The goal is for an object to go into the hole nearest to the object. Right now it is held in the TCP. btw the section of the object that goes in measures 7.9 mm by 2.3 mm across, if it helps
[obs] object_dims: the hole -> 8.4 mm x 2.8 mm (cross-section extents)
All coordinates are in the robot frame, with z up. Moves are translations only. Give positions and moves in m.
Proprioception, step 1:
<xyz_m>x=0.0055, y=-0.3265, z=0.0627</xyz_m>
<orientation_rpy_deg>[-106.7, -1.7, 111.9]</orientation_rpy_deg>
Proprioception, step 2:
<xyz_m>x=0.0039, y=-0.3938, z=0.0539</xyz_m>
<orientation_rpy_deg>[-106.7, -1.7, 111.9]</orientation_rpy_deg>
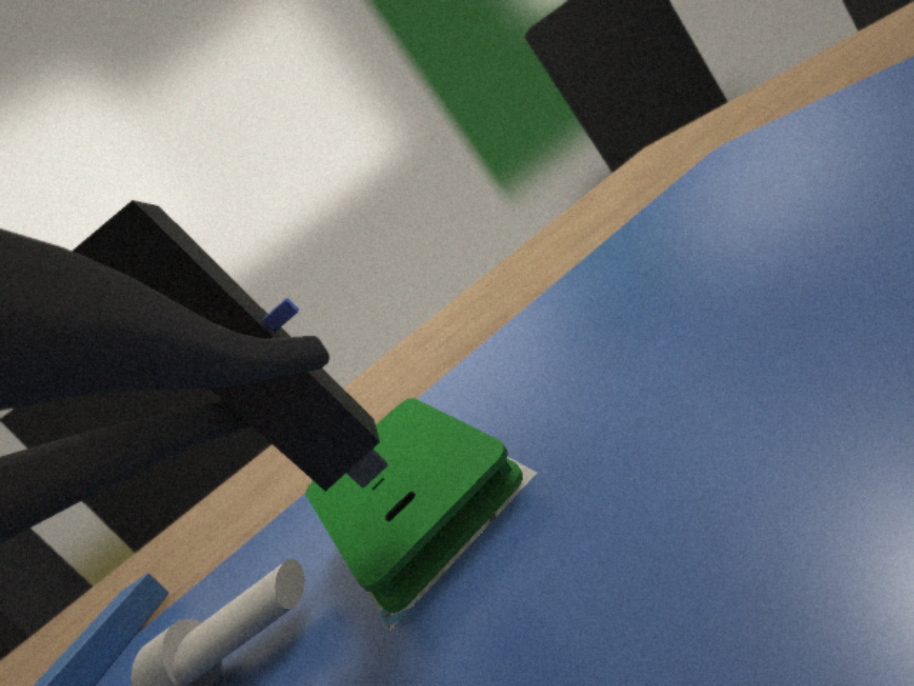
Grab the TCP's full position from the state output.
x=0.0039, y=-0.3938, z=0.0539

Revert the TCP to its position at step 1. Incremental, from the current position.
x=0.0016, y=0.0673, z=0.0088
